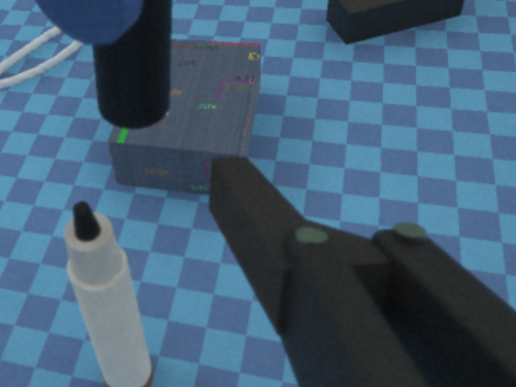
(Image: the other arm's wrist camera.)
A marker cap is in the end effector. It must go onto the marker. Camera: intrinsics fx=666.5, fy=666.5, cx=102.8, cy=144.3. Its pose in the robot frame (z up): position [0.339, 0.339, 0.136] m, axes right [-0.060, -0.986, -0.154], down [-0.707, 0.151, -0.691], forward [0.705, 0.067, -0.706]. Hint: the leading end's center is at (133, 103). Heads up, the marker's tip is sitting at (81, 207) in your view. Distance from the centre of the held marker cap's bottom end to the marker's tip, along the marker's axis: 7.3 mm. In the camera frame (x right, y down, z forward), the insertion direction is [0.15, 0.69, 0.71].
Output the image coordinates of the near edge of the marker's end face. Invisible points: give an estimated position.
(82, 214)
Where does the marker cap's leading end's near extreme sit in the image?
(140, 129)
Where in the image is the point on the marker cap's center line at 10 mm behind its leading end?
(132, 64)
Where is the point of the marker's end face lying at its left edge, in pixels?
(72, 209)
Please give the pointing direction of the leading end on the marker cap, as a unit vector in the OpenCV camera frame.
[0.06, 0.65, 0.75]
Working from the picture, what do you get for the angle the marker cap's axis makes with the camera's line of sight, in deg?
44°
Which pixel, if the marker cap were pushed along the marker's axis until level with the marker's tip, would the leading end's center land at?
(138, 130)
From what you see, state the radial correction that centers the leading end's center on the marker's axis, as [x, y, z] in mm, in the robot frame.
[-17.7, 12.3, 0.0]
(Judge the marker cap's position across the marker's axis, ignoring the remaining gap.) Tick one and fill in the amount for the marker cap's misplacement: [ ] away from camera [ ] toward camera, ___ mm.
Away from camera, 17 mm
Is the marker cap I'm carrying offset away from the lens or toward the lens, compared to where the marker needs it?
It's offset away from the lens.
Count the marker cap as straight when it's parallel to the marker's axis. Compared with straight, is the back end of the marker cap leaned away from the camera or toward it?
Toward the camera
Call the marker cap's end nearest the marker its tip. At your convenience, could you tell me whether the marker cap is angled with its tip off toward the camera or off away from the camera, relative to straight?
Away
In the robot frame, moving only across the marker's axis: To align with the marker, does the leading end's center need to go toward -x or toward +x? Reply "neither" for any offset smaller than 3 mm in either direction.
-x
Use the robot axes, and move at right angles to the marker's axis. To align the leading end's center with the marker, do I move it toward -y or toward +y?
+y
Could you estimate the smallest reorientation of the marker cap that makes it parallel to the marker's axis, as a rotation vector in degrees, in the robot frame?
[-5, 4, 0]
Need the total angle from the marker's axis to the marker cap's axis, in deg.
6°
